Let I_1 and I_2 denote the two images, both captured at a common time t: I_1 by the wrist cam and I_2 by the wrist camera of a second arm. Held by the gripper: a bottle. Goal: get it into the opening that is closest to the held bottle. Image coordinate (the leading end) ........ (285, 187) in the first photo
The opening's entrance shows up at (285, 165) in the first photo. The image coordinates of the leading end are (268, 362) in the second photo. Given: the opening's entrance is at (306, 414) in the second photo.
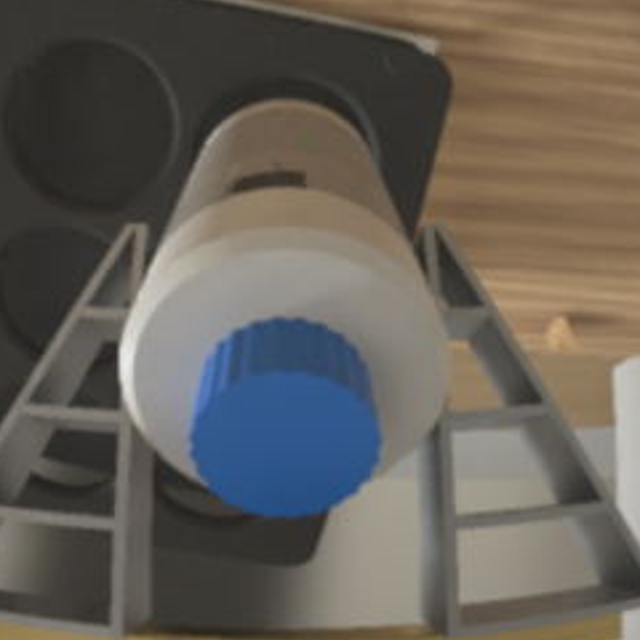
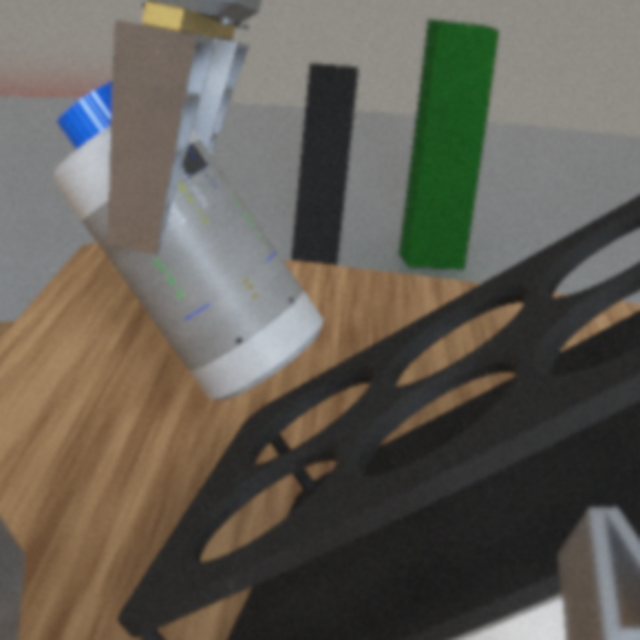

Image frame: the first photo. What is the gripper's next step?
It's lined up and straight, so guide it straight in.
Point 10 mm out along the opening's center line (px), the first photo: (285, 176)
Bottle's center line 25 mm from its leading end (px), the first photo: (285, 224)
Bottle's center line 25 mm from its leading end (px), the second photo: (221, 295)
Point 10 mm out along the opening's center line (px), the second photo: (288, 388)
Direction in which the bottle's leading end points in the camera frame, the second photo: [0.56, 0.80, 0.21]
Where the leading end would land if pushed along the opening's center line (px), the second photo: (305, 415)
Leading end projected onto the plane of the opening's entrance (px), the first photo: (285, 164)
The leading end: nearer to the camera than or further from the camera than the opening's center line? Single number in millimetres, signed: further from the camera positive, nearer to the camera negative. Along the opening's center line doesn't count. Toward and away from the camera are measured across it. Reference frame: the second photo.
0.1
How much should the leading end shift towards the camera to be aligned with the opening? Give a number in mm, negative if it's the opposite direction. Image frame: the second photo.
0.1
